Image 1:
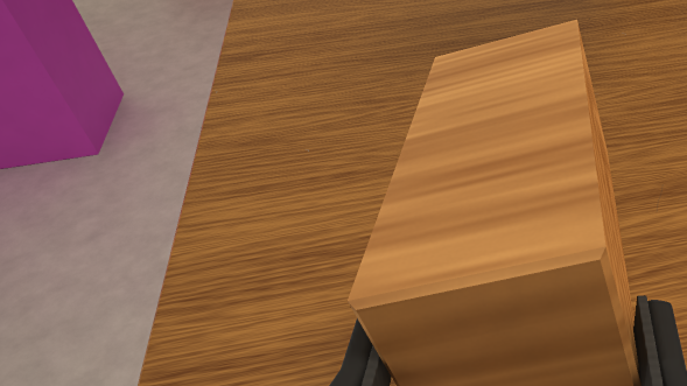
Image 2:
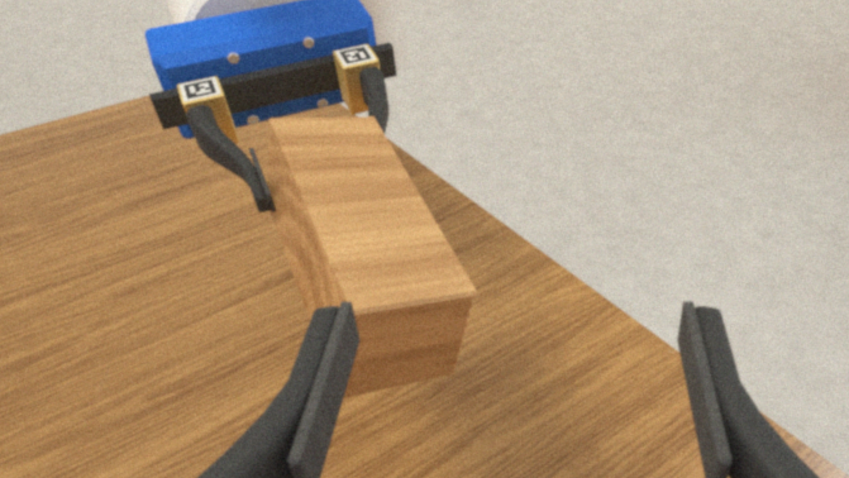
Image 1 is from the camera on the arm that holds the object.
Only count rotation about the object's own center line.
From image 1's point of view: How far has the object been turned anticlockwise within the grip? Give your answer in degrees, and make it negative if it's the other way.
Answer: 14.8
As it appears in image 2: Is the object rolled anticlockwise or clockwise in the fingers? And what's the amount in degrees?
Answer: Clockwise, 14.8°
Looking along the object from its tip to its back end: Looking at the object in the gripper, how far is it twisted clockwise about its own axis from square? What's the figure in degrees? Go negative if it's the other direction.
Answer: 14.8
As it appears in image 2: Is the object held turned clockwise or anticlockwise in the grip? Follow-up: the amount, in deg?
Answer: Clockwise, 14.8°
